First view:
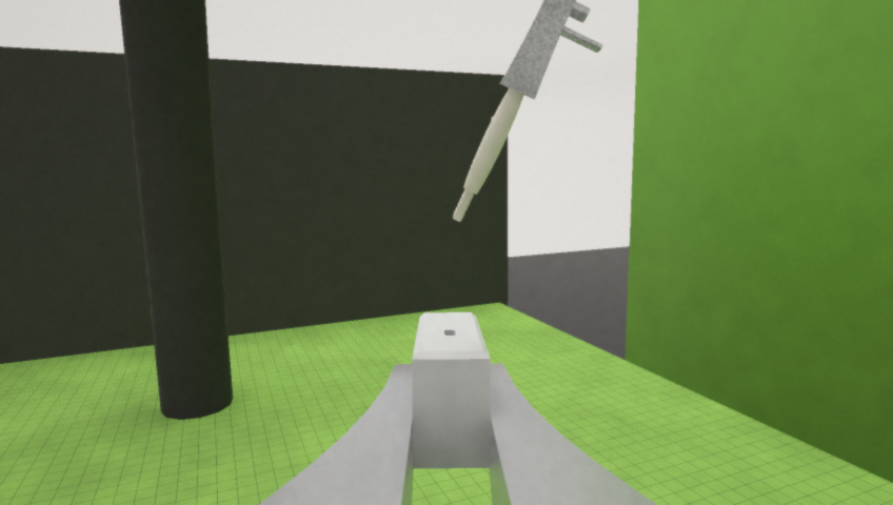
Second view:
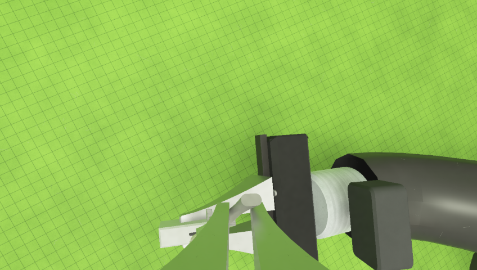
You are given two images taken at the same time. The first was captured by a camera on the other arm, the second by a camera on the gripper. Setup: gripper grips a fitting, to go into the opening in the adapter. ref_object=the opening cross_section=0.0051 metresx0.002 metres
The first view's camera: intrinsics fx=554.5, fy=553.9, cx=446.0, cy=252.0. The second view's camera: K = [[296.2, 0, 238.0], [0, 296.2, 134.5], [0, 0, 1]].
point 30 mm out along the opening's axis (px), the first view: (449, 173)
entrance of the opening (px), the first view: (449, 332)

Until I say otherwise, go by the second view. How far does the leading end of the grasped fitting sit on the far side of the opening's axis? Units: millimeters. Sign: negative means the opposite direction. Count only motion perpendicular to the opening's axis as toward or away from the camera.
-1

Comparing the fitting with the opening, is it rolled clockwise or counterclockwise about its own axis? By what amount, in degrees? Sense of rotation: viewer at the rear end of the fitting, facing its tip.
Can't tell exactly from this view: somewhere between 15° clockwise and 17° counterclockwise. I'd look again from closer, or from another side.
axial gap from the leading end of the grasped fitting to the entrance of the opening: 22 mm
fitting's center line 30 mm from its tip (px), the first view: (529, 63)
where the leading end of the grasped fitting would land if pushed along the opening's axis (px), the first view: (457, 332)
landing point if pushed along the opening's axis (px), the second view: (192, 231)

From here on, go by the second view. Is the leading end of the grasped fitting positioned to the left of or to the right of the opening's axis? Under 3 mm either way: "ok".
ok

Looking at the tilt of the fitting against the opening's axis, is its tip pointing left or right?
left

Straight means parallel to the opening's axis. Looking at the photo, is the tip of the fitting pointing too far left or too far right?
It's pointing too far left.
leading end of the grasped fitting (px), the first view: (457, 217)

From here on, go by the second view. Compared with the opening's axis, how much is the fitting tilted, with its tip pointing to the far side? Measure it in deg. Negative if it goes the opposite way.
24
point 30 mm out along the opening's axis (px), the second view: (194, 249)
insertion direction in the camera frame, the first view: [0.00, 1.00, 0.08]

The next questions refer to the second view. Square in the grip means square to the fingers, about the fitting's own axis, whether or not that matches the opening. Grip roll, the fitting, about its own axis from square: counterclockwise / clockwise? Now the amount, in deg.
Unclear from this view: probably between 8° clockwise and 23° counterclockwise. A closer look or another angle would help.
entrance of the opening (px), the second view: (193, 234)
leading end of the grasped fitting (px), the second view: (193, 242)

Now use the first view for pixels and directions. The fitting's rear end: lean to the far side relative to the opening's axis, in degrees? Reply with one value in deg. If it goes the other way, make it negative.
-14

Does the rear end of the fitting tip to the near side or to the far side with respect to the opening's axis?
near side

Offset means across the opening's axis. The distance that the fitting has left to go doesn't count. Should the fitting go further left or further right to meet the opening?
left

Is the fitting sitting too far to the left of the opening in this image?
No
